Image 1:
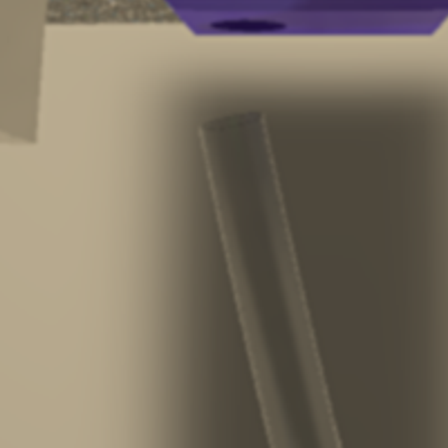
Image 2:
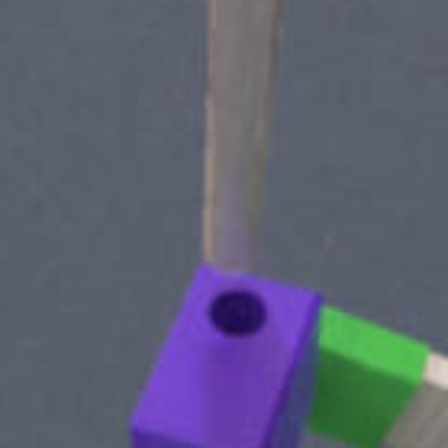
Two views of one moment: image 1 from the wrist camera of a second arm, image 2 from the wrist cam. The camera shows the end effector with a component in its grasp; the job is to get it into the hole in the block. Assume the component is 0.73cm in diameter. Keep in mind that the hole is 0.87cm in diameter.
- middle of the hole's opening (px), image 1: x=248, y=26
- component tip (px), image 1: x=231, y=121
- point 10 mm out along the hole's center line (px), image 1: x=247, y=115
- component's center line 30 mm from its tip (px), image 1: x=289, y=382
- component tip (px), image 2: x=230, y=253
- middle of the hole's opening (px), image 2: x=238, y=312
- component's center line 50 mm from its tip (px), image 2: x=244, y=50
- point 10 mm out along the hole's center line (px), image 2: x=239, y=269
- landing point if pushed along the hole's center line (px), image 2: x=229, y=299
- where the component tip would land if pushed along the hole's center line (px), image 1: x=232, y=28

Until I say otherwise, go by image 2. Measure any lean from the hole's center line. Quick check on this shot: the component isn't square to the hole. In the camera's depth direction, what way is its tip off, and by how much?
Away from the camera, 14°

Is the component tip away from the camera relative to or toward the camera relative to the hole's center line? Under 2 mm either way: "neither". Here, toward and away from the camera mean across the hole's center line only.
away

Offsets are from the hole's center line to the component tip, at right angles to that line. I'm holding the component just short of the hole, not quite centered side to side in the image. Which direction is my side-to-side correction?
Rightward.

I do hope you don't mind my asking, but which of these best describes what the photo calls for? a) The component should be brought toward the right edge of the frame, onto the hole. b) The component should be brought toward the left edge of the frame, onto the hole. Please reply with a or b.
a

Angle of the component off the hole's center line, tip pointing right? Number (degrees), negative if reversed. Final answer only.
-1

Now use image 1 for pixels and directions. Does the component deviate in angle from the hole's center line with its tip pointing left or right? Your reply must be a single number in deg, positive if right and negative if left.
-12

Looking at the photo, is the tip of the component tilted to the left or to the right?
To the left.

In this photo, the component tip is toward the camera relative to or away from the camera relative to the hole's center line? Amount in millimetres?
away, 2.1 mm

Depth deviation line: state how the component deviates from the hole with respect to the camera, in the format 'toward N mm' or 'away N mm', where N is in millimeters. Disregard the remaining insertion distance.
away 2.1 mm
